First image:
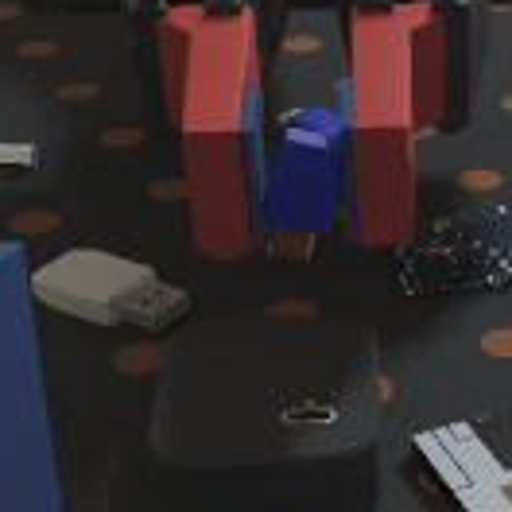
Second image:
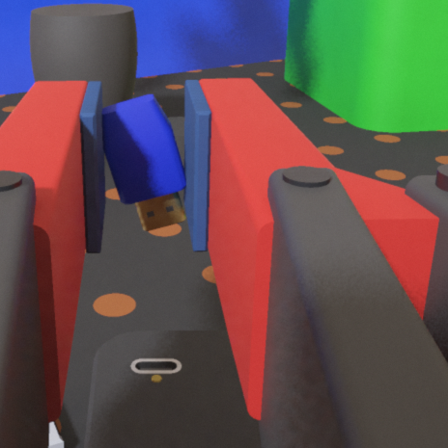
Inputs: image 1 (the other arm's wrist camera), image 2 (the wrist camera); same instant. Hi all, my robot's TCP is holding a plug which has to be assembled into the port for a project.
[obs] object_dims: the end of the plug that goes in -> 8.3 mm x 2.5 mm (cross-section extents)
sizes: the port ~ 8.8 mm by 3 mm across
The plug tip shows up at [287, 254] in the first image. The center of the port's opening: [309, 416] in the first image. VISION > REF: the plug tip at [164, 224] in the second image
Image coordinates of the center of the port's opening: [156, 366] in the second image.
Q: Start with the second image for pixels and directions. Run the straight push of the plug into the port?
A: Not yet. Swing the plug's upper end 16° right, pivoting on its tip. Move the plug 2 mm left and 3 mm to the far side. Then slide it straight in.

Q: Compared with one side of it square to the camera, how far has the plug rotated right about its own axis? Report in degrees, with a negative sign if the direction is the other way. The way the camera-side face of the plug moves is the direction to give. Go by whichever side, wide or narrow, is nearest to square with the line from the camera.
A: -5

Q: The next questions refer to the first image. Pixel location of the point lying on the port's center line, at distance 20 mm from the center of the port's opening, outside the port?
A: [301, 330]

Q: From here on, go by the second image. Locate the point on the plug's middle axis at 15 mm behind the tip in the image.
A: [142, 151]

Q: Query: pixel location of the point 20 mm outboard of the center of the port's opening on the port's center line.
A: [155, 283]

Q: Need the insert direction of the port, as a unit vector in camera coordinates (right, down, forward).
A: [0.01, 0.93, 0.36]

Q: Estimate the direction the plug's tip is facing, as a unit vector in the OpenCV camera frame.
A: [0.29, 0.90, 0.33]

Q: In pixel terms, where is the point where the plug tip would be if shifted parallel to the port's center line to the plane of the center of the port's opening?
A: [164, 376]

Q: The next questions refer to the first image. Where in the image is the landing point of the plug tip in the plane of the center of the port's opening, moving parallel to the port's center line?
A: [301, 406]

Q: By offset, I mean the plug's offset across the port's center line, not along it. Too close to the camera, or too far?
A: Too far.

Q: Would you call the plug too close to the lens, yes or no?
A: No
